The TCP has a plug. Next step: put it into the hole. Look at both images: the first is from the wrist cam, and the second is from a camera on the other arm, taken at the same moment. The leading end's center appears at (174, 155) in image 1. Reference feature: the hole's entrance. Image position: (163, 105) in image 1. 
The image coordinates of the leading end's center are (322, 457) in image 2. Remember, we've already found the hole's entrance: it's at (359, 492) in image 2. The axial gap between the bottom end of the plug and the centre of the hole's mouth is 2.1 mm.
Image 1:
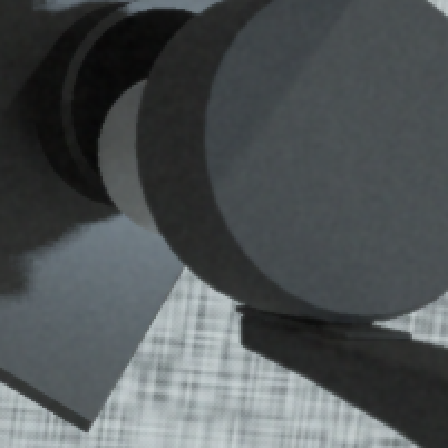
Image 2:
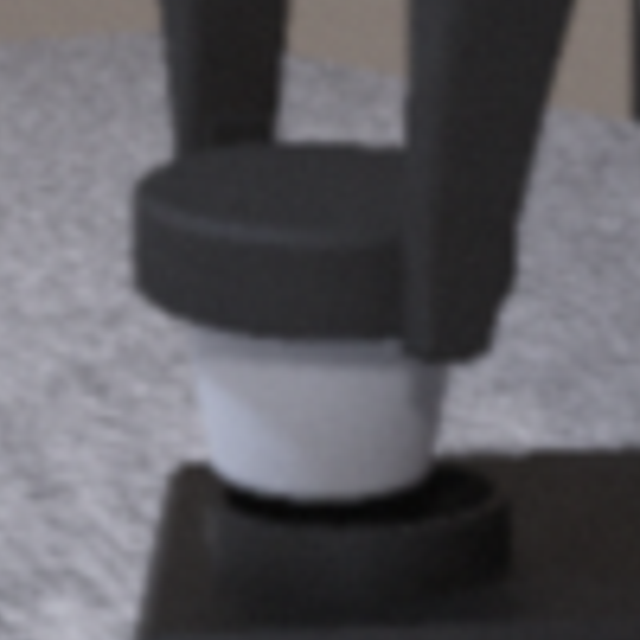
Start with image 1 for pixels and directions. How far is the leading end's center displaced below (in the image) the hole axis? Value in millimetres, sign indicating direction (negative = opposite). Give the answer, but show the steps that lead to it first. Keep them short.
Leading end at (174, 155), hole at (163, 105)
Gap along the axis ≈ 2.1 mm
Pushed straight in, it lands at (163, 154)
Its miss has a component of 48.8 px down in the image
Scale that way ≈ 7.58 px/mm
Offset = 48.8 / 7.58 = 6.4 mm
So: 6.4

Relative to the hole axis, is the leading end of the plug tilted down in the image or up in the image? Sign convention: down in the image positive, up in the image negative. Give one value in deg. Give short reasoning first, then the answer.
Leading end at (174, 155)
20 mm back along its center line: (304, 148)
If it were straight, that would be at (303, 168)
The difference has a component of 20.3 px up in the image
At about 9.32 px/mm, that's 20.3 / 9.32 = 2.2 mm
Its rear end leans asin(2.2 / 20) = 6° that way, so its leading end points down in the image
So: 6
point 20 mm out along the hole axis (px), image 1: (288, 107)
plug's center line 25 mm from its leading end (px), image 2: (325, 200)
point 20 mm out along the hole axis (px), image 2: (352, 280)
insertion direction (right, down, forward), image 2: [0.04, 0.95, 0.31]
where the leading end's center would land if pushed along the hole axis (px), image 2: (322, 479)

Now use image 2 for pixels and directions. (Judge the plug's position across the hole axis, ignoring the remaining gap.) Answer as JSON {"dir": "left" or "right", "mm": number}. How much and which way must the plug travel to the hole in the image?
{"dir": "right", "mm": 3.4}

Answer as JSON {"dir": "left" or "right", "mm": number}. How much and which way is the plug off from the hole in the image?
{"dir": "left", "mm": 3.4}
